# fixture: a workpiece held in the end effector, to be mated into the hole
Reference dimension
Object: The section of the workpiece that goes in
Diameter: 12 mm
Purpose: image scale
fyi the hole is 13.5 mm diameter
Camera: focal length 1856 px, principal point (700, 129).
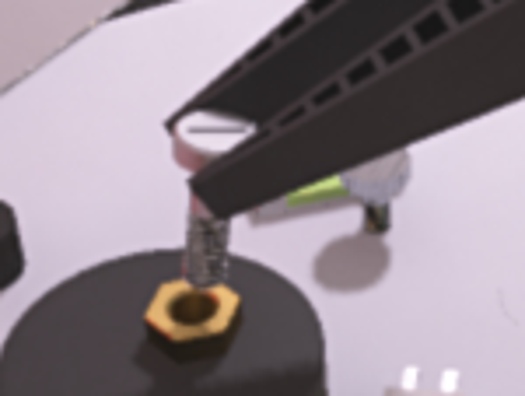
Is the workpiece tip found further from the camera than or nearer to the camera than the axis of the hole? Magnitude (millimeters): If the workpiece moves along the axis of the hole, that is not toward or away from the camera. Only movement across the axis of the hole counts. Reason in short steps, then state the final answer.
Leading end at (204, 278), hole at (192, 306)
Gap along the axis ≈ 12.2 mm
Pushed straight in, it lands at (207, 309)
Its miss has a component of 4.8 px nearer to the camera
Scale that way ≈ 2.41 px/mm
Offset = 4.8 / 2.41 = 2.0 mm
Answer: Nearer, 2.0 mm
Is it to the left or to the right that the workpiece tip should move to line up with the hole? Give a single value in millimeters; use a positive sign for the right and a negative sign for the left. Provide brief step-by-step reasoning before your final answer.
Leading end at (204, 278), hole at (192, 306)
Gap along the axis ≈ 12.2 mm
Pushed straight in, it lands at (207, 309)
Its miss has a component of 14.7 px to the right
Scale that way ≈ 3.6 px/mm
Offset = 14.7 / 3.6 = 4.1 mm
Answer: -4.1
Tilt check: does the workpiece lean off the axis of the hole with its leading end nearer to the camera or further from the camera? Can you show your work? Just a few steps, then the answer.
Leading end at (204, 278)
30 mm back along its center line: (211, 190)
If it were straight, that would be at (194, 199)
The difference has a component of 8.0 px further from the camera
At about 2.37 px/mm, that's 8.0 / 2.37 = 3.4 mm
Its top leans asin(3.4 / 30) = 7° that way, so its leading end points nearer to the camera
Answer: Nearer
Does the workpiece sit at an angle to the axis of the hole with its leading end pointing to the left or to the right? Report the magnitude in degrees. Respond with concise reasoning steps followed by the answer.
Leading end at (204, 278)
30 mm back along its center line: (211, 190)
If it were straight, that would be at (194, 199)
The difference has a component of 18.1 px to the right
At about 3.76 px/mm, that's 18.1 / 3.76 = 4.8 mm
Its top leans asin(4.8 / 30) = 9° that way, so its leading end points to the left
Answer: Left, 9 degrees
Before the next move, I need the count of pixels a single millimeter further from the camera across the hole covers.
2.4
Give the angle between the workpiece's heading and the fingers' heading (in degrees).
55 degrees
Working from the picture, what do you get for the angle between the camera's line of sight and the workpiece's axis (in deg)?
54 degrees
